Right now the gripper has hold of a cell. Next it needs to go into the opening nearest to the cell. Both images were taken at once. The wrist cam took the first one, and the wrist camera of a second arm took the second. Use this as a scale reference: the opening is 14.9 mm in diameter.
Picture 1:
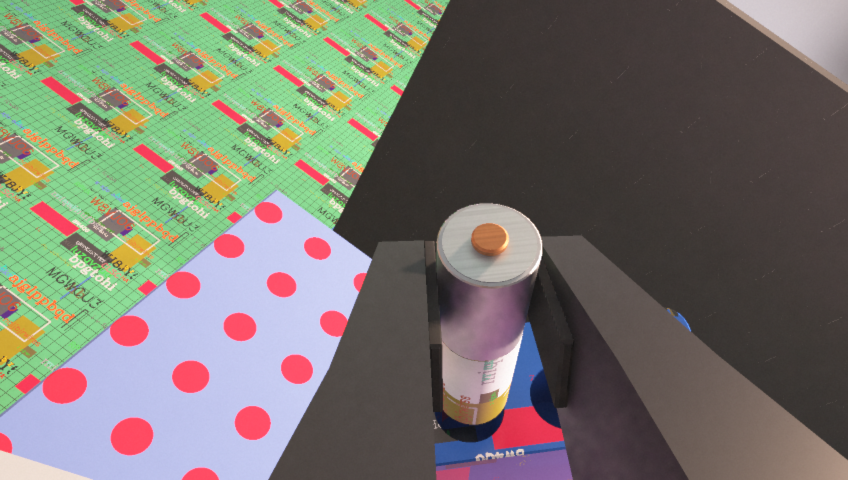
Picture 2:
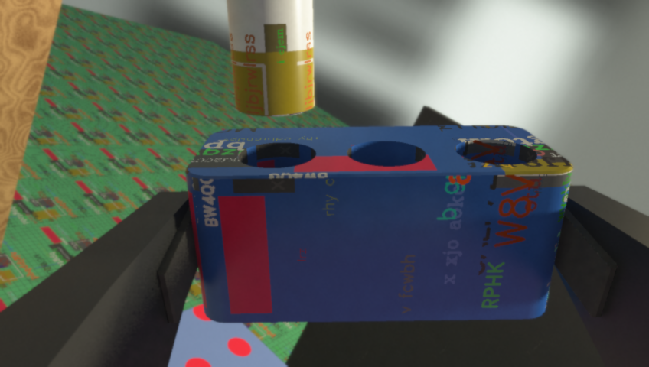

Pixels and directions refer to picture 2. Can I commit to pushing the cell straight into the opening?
Yes. It's lined up and straight, so slide it straight in.
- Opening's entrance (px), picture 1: (469, 407)
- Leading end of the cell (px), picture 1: (471, 390)
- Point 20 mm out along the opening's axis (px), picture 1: (473, 367)
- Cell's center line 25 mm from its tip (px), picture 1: (478, 330)
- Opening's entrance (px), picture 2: (277, 154)
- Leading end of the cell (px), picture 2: (275, 107)
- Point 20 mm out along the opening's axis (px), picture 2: (271, 45)
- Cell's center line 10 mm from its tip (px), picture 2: (272, 51)
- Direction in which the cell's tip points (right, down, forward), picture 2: [0.01, 0.92, 0.38]
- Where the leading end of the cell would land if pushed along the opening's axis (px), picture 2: (277, 154)
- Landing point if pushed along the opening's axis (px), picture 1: (469, 407)
